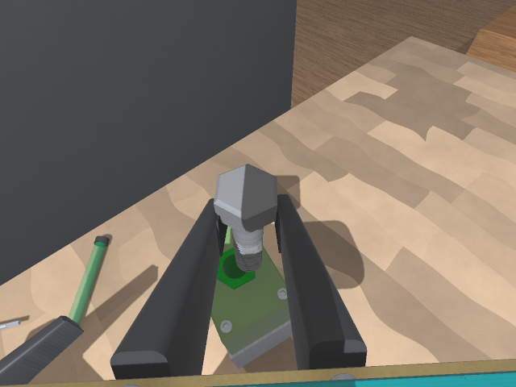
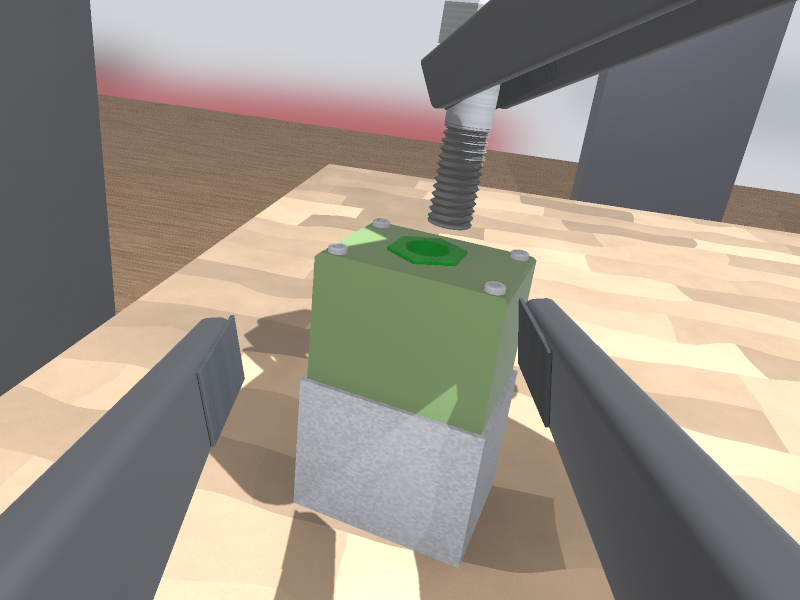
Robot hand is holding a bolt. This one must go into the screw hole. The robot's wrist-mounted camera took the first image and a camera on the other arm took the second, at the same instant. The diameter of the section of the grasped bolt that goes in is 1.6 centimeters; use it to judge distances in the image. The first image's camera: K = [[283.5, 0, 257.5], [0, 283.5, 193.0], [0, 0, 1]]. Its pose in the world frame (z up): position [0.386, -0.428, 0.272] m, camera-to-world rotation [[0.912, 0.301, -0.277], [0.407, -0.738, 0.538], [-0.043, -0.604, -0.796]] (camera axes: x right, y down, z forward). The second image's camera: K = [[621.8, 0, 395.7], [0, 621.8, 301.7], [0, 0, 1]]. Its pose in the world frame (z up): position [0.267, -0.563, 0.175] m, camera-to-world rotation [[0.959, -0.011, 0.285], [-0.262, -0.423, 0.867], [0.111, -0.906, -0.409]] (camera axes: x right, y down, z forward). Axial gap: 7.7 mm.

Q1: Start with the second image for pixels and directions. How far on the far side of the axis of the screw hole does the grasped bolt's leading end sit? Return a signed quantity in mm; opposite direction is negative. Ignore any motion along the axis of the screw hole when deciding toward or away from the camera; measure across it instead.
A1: 6.5
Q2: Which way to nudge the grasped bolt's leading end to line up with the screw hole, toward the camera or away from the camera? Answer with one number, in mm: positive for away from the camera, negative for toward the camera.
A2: -6.5
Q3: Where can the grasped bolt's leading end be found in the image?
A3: (449, 223)
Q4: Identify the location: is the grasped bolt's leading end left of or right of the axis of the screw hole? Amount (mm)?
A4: right, 5.9 mm
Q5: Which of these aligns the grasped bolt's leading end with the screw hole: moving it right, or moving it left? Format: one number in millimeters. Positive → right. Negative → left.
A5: -5.9
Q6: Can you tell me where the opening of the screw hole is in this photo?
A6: (428, 248)
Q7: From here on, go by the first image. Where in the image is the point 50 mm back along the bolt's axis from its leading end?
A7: (247, 214)
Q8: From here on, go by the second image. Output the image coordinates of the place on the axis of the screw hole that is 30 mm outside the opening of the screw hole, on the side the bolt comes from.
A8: (440, 161)
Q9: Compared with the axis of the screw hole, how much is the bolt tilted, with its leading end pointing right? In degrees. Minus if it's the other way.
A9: -2
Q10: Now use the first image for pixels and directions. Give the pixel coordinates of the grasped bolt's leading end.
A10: (248, 260)
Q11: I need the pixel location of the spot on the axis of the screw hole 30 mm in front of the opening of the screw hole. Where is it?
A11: (229, 243)
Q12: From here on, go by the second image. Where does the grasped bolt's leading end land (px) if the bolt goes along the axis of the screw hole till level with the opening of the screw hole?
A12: (445, 244)
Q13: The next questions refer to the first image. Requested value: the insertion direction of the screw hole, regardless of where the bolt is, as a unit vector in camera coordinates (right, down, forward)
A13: [0.04, 0.60, 0.80]
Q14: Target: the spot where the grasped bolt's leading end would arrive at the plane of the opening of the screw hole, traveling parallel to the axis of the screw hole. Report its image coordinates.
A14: (249, 265)
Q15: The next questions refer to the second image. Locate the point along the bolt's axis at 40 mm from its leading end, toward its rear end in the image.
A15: (471, 105)
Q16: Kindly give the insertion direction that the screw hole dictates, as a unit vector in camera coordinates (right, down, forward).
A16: [-0.11, 0.91, 0.41]
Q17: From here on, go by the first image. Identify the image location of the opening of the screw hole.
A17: (235, 266)
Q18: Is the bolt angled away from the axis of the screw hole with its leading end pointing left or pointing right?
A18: left
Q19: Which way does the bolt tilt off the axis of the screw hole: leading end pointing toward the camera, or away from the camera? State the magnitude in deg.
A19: away, 1°
